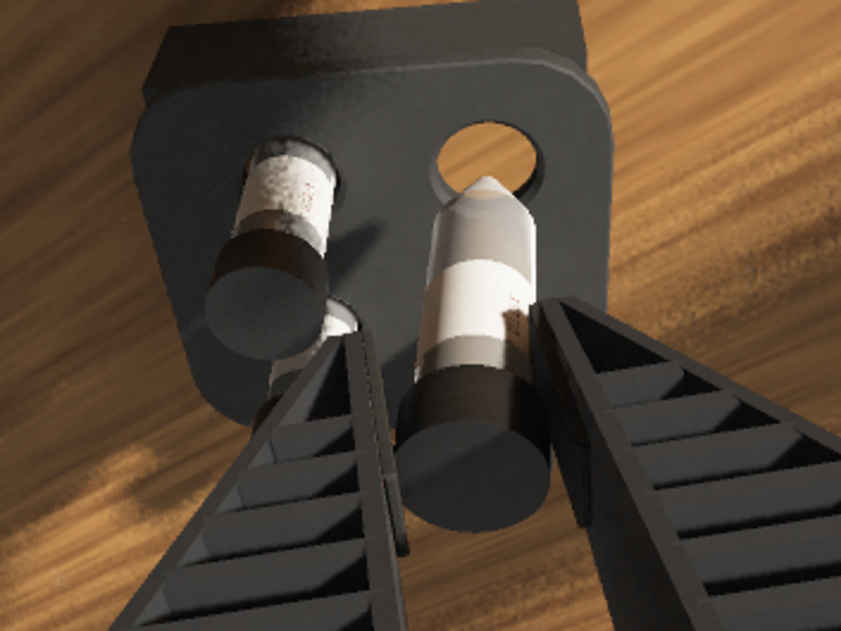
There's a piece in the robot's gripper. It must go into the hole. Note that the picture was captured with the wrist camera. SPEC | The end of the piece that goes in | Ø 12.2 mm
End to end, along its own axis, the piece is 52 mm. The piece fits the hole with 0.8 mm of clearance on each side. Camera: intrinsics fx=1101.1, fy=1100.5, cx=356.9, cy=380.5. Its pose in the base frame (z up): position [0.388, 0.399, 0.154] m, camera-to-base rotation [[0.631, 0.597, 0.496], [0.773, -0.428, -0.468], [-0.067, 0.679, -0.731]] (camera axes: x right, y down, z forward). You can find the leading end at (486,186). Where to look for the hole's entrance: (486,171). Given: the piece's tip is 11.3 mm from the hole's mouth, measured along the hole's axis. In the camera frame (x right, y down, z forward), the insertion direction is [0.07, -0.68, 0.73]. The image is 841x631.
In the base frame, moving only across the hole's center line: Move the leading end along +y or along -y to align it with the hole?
-y
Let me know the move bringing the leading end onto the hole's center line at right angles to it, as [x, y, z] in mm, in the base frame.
[4.2, -2.5, 0.0]
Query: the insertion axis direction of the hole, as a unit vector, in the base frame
[0.00, 0.00, -1.00]
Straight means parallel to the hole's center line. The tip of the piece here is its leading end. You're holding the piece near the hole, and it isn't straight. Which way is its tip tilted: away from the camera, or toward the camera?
away
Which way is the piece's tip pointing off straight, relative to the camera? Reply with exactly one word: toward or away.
away
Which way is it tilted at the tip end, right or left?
right
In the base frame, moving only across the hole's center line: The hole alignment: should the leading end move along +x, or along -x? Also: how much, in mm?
4.2 mm +x
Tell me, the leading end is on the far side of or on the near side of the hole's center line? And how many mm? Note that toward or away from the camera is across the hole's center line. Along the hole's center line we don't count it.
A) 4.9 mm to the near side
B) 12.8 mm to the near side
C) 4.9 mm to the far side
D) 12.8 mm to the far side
A
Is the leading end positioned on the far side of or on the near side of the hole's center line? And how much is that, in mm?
4.9 mm to the near side
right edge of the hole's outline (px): (537,168)
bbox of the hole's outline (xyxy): [436, 126, 537, 213]
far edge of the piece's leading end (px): (486,196)
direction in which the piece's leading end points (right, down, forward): [0.12, -0.65, 0.75]
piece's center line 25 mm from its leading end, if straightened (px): (490,310)
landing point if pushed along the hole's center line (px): (484,140)
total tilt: 3.5 deg
